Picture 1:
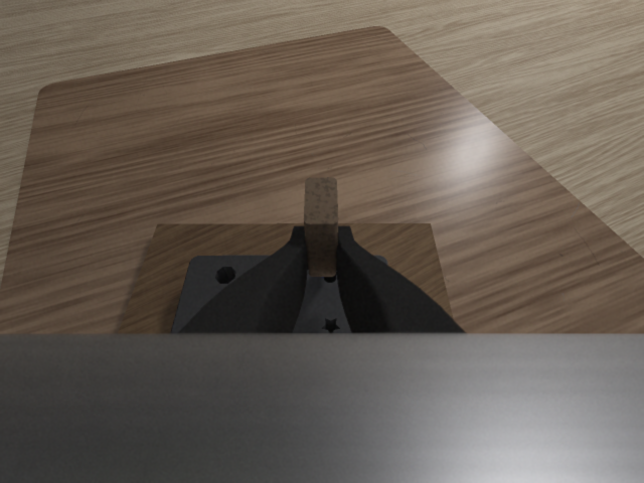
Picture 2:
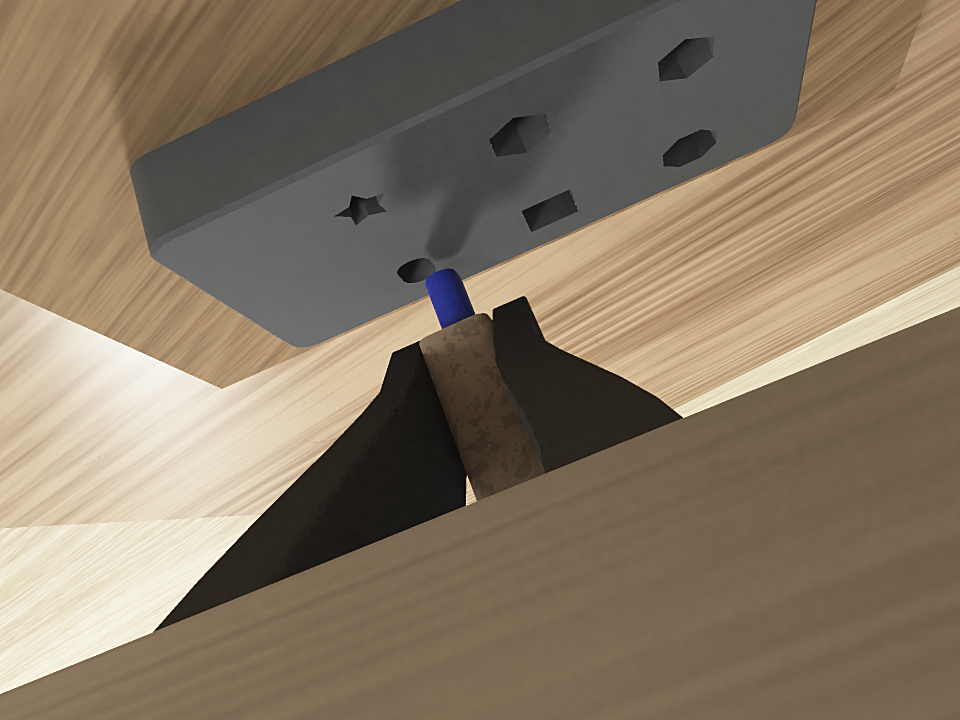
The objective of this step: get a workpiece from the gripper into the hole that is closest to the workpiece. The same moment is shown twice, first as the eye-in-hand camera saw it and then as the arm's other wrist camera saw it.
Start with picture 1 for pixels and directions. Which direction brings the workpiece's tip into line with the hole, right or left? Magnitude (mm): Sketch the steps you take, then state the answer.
Tip at x=322, y=269, hole at x=330, y=274
Gap along the axis ≈ 2.7 mm
Pushed straight in, it lands at x=322, y=273
Its miss has a component of 7.4 px left
Scale that way ≈ 2.41 px/mm
Offset = 7.4 / 2.41 = 3.1 mm
Final answer: Right, 3.1 mm
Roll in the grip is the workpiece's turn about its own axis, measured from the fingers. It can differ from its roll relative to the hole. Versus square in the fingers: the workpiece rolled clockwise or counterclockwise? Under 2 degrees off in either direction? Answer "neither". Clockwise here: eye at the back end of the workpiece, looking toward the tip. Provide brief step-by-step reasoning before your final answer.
Across its tip, its midline runs from x=316, y=269 to x=328, y=269
Square in the fingers, that would run from x=316, y=269 to x=328, y=269
So it's rolled about 0°
Final answer: neither
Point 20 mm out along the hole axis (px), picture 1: x=330, y=247
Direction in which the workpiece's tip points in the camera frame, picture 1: [0.01, 0.59, 0.81]
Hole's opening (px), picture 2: x=416, y=270
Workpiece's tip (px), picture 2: x=442, y=280
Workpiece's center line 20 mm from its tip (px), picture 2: x=489, y=400
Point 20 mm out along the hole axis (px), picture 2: x=460, y=390
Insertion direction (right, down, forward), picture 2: [-0.33, -0.88, 0.33]
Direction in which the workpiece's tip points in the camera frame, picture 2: [-0.34, -0.88, 0.33]
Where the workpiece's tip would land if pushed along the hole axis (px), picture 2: x=436, y=264
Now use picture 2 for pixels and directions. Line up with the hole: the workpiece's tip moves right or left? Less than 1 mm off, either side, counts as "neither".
Left
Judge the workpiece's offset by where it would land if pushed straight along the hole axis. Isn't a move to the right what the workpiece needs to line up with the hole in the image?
No
